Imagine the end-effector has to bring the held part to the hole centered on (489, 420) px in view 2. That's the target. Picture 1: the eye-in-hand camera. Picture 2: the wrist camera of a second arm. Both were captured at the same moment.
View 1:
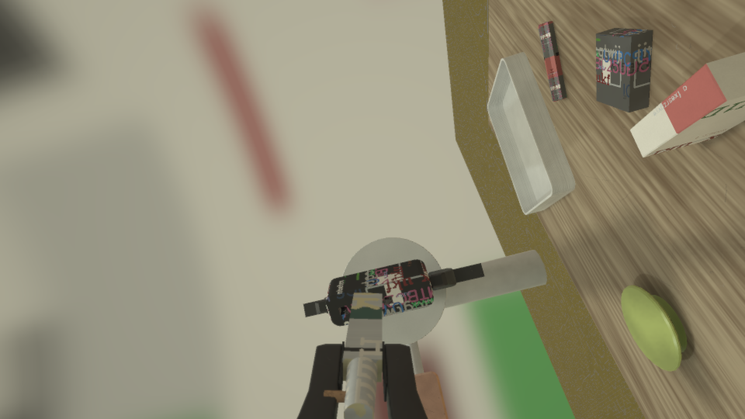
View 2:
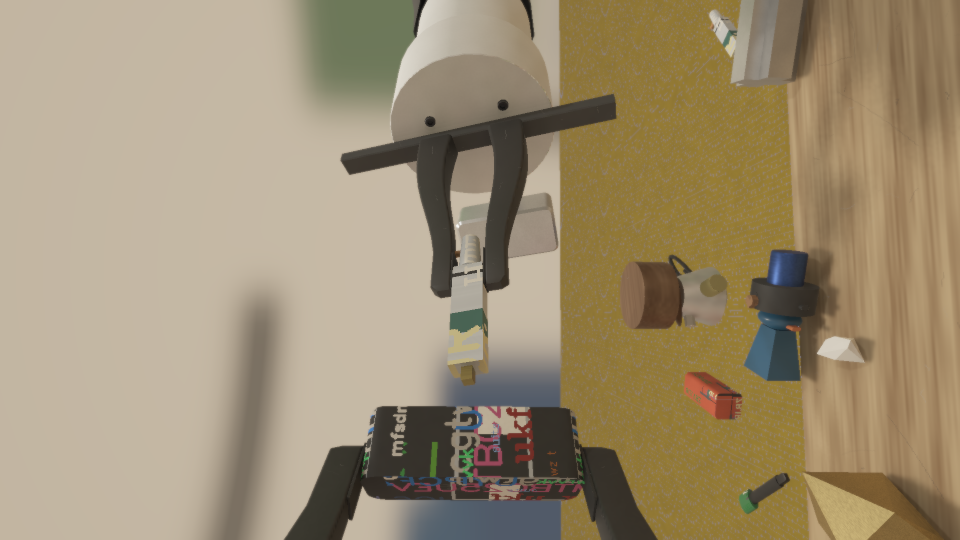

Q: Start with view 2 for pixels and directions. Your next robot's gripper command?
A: Swing the held part's rear end 6° towards the camera, pivoting on its tip. Roll it 15° counterclockwise, as seen from its rear end. Shift the held part 6 mm right and 14 mm towards the camera. Then slide it straight in.

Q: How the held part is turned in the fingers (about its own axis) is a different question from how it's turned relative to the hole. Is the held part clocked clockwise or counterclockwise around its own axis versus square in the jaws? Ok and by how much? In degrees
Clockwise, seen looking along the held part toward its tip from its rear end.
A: Unclear from this view: somewhere between 8° clockwise and 27° counterclockwise. I'd look again from closer, or from another side.

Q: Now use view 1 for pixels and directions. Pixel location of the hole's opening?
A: [388, 300]

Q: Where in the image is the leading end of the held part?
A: [368, 296]

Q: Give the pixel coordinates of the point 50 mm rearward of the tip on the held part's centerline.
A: [361, 376]

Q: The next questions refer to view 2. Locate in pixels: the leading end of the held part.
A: [467, 382]

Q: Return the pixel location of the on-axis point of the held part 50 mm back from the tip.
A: [470, 266]

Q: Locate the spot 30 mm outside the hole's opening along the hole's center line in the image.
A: [487, 319]

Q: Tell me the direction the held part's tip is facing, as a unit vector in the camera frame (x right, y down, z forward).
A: [0.00, 0.69, -0.73]

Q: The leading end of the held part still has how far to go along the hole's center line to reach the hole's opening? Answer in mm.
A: 18 mm

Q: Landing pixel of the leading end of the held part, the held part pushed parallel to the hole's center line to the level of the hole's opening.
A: [466, 442]

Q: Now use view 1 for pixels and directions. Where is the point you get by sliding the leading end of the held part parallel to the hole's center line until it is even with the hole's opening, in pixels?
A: [368, 275]

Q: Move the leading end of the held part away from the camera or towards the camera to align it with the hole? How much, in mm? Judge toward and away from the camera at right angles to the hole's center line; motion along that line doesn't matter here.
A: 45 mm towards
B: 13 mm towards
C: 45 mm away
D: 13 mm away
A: D

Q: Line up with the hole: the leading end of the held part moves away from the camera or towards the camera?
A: away
